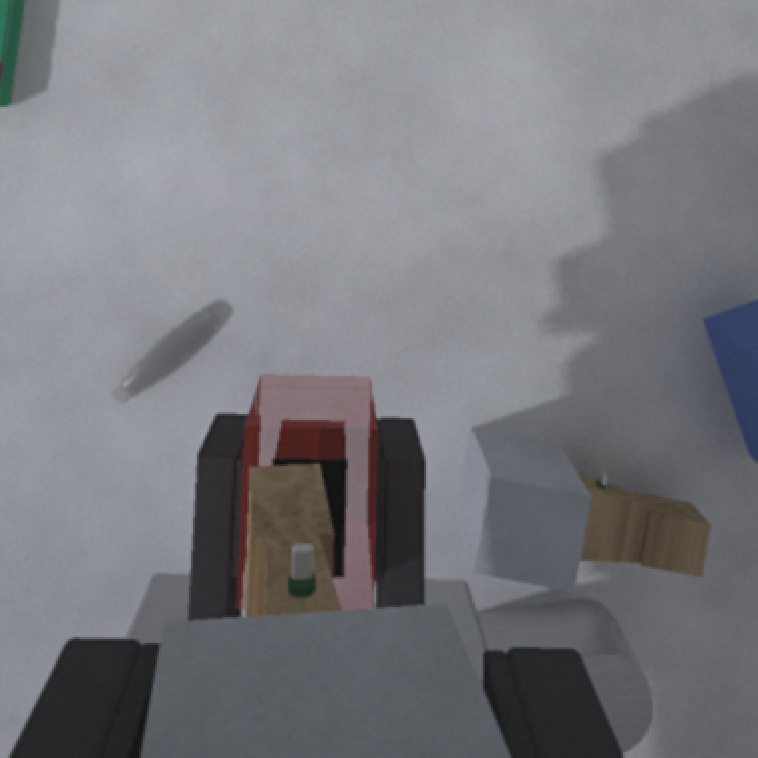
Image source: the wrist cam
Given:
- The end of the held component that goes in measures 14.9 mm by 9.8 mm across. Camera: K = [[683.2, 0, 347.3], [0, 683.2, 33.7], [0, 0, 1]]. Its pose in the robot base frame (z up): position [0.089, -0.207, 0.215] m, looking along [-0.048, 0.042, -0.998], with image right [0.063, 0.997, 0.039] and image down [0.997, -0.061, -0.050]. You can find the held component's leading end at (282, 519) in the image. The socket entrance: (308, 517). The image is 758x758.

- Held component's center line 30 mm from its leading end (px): (296, 688)
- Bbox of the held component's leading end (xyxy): [247, 465, 317, 575]
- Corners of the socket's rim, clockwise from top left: (274, 459), (345, 461), (342, 576), (269, 574)
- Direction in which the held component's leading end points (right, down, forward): [-0.14, 0.13, 0.98]
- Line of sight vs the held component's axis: 28 deg
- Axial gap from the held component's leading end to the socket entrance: 6.3 mm
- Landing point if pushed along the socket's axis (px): (286, 496)
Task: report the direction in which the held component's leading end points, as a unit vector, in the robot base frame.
[0.08, -0.11, -0.99]
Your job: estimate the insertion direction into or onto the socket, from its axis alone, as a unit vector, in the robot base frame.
[0.09, 0.02, -1.00]
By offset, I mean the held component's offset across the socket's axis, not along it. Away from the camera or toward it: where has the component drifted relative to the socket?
Toward it
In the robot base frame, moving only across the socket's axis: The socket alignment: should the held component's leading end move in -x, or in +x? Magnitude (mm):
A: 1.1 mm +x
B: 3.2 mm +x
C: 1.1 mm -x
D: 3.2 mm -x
B
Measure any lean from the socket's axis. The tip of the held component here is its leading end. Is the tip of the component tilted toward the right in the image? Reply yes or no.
no
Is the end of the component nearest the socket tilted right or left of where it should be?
left
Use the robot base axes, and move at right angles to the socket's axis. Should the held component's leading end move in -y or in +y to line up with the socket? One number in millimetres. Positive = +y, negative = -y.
+3.2
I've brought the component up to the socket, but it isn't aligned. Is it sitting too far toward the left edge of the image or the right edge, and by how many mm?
The left edge, 3.7 mm
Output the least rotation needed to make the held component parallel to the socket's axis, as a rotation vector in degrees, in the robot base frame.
[7, -1, 1]
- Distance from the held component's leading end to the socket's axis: 4.5 mm
